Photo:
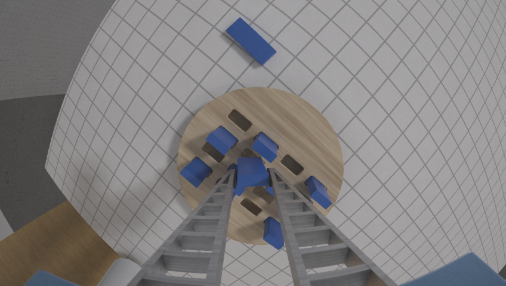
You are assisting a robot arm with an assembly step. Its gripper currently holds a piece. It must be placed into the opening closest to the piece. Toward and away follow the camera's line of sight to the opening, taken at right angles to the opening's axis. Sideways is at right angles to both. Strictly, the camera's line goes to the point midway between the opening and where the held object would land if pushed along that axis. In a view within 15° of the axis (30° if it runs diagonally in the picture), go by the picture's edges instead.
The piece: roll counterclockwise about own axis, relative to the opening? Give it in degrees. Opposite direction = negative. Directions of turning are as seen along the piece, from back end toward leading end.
42
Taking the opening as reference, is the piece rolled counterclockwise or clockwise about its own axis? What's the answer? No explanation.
Counterclockwise
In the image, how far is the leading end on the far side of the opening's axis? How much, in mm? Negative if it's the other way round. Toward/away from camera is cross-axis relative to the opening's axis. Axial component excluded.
-1.9
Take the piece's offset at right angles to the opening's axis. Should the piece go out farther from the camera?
Yes
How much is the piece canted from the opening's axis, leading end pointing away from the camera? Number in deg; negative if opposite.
7
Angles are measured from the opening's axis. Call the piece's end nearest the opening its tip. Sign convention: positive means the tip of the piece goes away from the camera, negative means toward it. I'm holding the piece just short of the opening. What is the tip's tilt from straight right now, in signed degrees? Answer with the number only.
7
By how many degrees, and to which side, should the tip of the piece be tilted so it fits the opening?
8° to the right
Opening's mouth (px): (252, 159)
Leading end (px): (249, 161)
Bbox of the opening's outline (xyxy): [239, 147, 264, 170]
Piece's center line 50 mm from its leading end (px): (253, 179)
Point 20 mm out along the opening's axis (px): (249, 165)
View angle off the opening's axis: 18°
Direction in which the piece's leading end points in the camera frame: [-0.06, -0.15, 0.99]
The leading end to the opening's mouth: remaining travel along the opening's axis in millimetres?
Hard to tell at this size: roughly 12 to 34 mm. A closer look would help.
